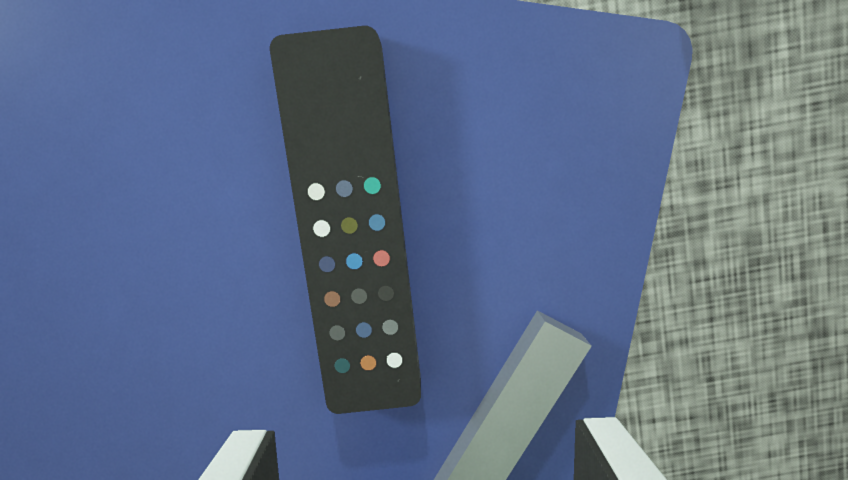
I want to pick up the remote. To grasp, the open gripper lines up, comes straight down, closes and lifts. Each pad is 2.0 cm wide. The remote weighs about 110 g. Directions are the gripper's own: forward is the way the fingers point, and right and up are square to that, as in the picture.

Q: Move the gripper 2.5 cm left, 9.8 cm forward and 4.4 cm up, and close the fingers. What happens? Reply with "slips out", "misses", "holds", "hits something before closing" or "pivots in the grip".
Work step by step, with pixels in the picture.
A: Open fingertips: [272, 225] and [447, 220]
Their height above the table: 2.4 cm
Way in: clear.
Between the pads: nothing. They close 0.6 cm short of it.
Answer: misses
